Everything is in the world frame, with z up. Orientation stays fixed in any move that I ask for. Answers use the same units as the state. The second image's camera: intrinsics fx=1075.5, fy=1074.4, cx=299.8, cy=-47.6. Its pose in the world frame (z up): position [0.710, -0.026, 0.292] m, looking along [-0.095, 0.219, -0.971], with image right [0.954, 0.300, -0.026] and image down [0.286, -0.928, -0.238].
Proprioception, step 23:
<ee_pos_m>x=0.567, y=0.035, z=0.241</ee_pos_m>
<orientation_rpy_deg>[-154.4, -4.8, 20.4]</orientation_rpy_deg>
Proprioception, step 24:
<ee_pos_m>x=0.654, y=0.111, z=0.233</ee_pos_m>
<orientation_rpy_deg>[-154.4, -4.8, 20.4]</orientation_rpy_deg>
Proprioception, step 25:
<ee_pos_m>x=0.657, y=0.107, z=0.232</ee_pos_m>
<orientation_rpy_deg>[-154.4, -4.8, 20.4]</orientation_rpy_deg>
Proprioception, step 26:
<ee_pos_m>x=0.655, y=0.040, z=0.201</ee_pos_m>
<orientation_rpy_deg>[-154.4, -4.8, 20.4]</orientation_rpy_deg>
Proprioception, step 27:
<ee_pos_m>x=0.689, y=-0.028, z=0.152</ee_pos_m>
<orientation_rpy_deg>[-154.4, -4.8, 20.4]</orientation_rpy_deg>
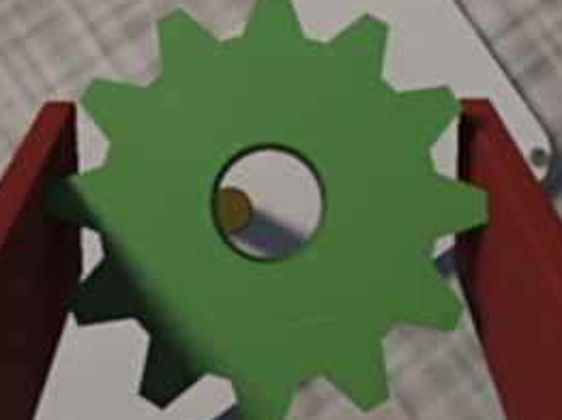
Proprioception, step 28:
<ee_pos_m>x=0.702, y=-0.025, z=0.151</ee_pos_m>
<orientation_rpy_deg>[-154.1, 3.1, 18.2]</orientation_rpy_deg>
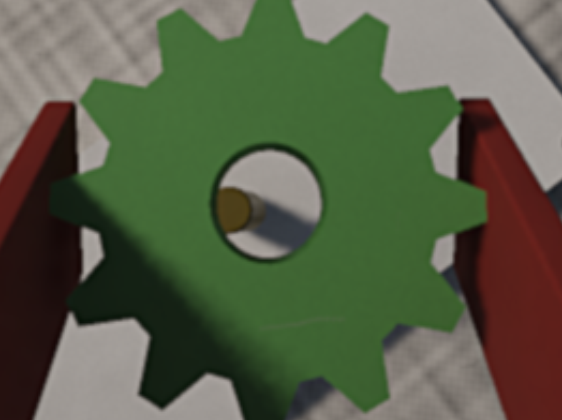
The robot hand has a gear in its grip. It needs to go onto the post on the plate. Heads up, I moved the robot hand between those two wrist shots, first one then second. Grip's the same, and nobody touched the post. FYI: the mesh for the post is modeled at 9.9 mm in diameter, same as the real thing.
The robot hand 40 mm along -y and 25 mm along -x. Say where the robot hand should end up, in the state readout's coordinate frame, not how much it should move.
x=0.677, y=-0.065, z=0.151
